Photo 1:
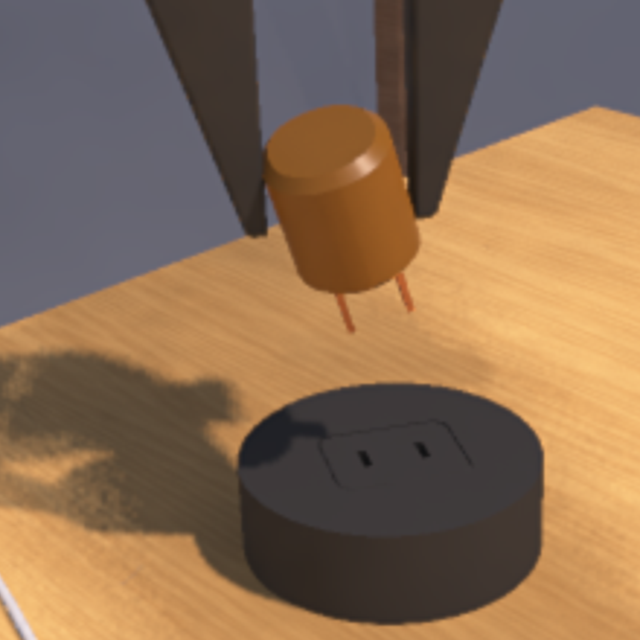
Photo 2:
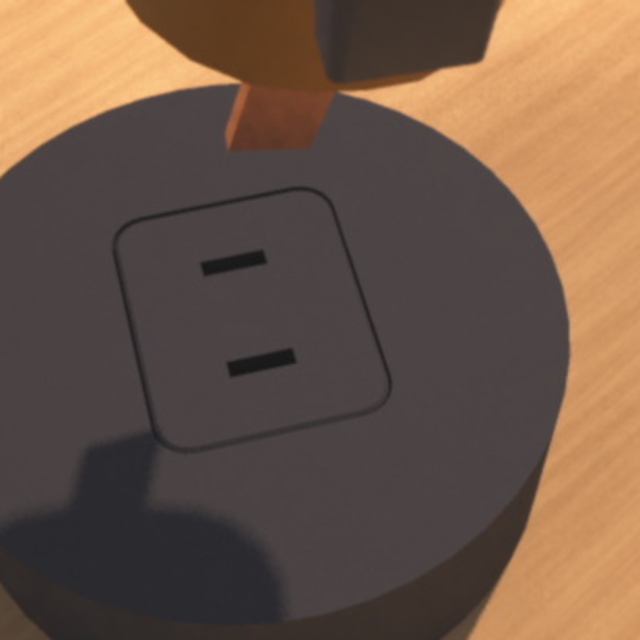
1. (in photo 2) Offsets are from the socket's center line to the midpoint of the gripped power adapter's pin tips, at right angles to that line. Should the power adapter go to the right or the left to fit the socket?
It should go to the left.
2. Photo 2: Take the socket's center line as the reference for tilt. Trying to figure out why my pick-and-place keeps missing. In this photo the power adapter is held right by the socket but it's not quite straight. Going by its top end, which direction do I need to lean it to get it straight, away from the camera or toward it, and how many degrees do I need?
Away from the camera, 15°
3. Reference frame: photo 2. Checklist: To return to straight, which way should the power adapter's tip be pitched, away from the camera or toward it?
The tip should be pitched 15° toward the camera.
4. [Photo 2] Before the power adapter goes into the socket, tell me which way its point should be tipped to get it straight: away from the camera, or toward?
Toward
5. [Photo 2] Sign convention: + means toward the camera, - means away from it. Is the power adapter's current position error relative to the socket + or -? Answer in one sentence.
The error is +.
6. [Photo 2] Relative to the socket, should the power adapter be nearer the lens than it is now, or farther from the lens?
Farther
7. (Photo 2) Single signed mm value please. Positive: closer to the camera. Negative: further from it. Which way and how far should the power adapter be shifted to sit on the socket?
-2.4
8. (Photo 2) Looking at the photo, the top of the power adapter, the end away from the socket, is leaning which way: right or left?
right
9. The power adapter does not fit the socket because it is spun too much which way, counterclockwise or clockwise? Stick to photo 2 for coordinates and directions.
clockwise
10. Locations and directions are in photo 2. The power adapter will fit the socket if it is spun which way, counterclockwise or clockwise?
counterclockwise
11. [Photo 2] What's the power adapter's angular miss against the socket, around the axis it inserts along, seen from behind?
3 degrees clockwise
